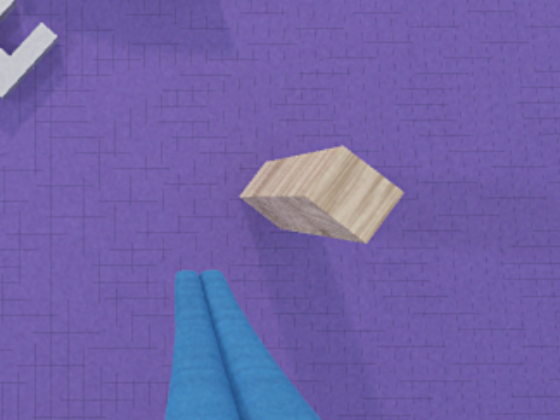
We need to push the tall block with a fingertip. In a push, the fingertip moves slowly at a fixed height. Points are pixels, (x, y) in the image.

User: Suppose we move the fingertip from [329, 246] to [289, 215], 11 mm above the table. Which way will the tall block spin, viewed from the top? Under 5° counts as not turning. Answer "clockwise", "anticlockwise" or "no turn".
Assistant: clockwise
